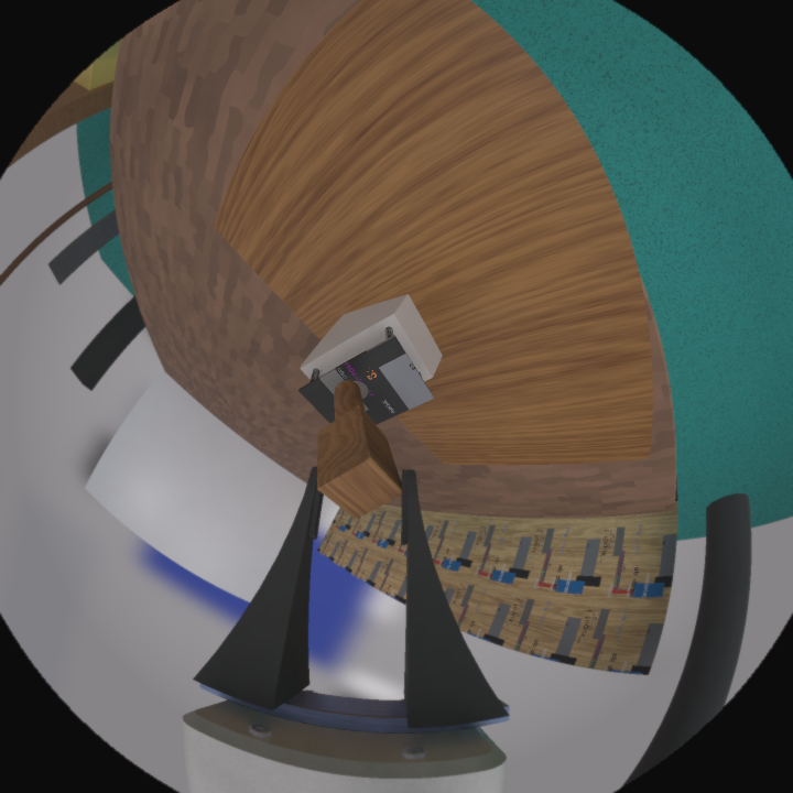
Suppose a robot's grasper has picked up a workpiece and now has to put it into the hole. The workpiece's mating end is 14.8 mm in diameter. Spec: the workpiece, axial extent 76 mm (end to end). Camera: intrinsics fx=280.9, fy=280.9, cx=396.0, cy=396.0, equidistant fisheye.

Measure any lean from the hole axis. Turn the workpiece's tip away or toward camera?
toward

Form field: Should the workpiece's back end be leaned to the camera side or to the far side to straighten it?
The back end should be leaned 12° to the far side.

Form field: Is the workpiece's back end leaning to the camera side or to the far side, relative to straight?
The back end leans 12° to the camera side.

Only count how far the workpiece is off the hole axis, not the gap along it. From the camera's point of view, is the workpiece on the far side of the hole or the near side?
The near side

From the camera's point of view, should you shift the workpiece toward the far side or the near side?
The far side

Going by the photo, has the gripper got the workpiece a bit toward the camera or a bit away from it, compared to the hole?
A bit toward the camera, 9.8 mm.

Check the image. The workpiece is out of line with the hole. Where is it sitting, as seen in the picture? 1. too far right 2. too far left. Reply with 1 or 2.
2

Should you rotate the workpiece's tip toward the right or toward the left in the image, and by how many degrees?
Toward the right, 6°

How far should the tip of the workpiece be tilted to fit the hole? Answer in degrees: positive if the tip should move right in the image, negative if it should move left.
+6°
